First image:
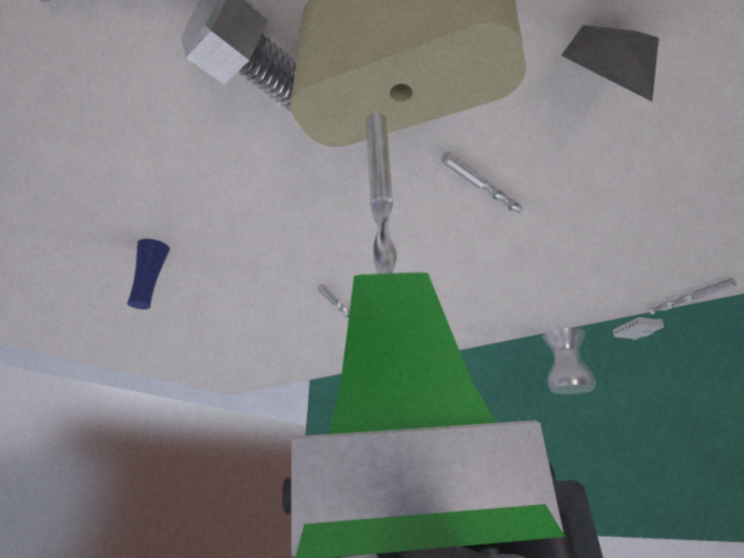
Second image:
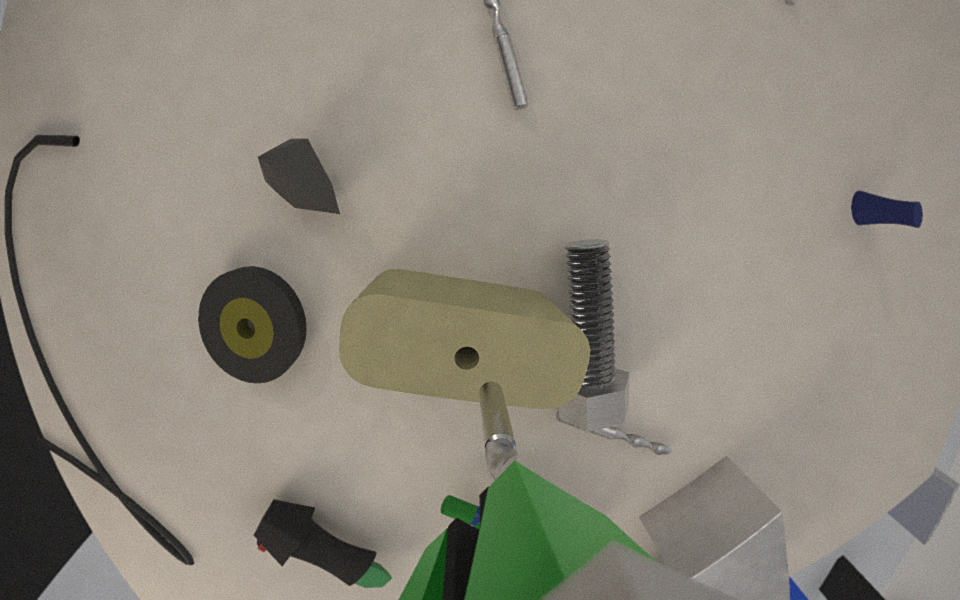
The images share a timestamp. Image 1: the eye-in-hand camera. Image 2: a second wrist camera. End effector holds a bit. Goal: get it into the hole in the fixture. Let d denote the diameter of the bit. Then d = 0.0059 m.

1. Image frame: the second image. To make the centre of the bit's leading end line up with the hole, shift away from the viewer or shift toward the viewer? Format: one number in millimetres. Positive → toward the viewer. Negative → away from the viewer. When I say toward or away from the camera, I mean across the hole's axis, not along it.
5.6
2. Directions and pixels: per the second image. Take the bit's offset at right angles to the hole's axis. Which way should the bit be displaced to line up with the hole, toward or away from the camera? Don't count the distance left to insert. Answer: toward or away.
toward
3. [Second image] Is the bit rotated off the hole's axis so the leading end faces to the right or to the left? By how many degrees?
right, 1°
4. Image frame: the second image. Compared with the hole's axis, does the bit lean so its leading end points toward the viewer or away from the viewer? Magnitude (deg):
away, 4°
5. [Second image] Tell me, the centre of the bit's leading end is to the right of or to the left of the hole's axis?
right
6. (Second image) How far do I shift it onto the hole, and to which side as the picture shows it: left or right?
4.4 mm to the left
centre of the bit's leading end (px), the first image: (376, 118)
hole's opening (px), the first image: (401, 93)
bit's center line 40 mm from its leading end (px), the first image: (384, 245)
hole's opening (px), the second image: (466, 358)
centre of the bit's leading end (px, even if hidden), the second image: (490, 391)
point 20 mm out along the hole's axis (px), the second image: (471, 391)
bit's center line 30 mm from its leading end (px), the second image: (501, 453)
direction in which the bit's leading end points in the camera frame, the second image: [-0.02, -0.16, 0.99]
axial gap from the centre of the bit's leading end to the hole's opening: 11.1 mm
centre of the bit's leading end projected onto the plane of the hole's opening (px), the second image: (486, 373)
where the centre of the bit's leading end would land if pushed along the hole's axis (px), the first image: (376, 90)
